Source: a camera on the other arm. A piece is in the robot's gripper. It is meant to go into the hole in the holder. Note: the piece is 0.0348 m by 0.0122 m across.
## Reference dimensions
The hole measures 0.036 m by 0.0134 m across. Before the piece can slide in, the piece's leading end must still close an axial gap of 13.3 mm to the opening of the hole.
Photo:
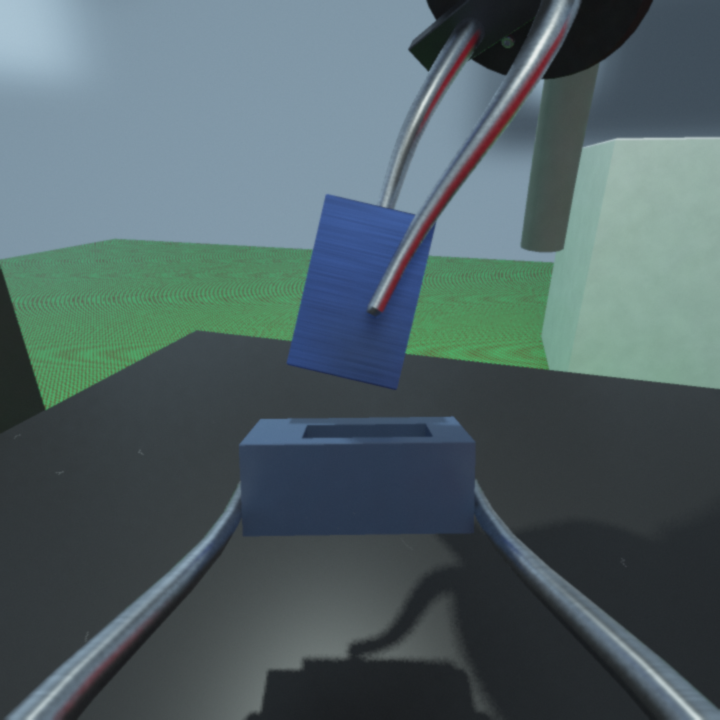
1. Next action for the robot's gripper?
Tilt the piece's rear end 14° left and 6° closer to the camera, pivoting on its tip. Move the piece 7.2 mm right and 16.2 mm closer to the camera. Then push it straight in.
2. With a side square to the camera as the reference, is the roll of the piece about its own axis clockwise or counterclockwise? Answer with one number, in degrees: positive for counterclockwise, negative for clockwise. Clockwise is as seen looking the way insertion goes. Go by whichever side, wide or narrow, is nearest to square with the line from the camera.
-2
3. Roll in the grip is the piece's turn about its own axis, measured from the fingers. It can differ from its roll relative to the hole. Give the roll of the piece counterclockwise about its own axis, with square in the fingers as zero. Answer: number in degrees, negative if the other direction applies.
-29
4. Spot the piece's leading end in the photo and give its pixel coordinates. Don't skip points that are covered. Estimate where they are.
[342, 376]
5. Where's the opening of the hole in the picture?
[366, 430]
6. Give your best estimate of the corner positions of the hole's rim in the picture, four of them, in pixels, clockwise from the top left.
[307, 425], [425, 423], [433, 436], [301, 438]
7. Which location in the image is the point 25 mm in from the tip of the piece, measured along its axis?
[360, 300]
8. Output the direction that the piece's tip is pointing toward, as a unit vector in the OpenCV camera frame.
[-0.23, 0.97, 0.02]
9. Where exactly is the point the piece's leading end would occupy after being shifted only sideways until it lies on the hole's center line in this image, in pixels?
[366, 385]
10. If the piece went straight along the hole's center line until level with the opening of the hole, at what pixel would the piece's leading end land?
[343, 416]
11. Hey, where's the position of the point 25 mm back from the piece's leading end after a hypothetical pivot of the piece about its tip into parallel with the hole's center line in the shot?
[341, 297]
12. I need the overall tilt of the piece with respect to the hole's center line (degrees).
15
